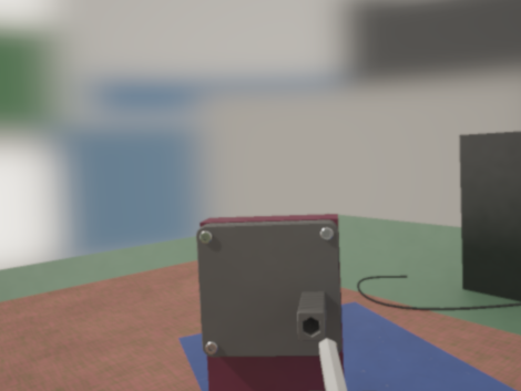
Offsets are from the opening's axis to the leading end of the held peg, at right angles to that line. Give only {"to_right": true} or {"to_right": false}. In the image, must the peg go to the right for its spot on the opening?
{"to_right": false}

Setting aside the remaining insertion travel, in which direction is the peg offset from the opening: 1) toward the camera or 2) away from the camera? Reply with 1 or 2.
2

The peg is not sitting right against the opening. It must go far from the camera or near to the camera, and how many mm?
Near to the camera, by 2 mm.

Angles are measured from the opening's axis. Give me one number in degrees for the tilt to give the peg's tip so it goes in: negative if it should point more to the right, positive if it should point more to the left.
-6°

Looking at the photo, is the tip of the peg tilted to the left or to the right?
To the left.

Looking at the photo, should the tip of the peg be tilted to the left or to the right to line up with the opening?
To the right.
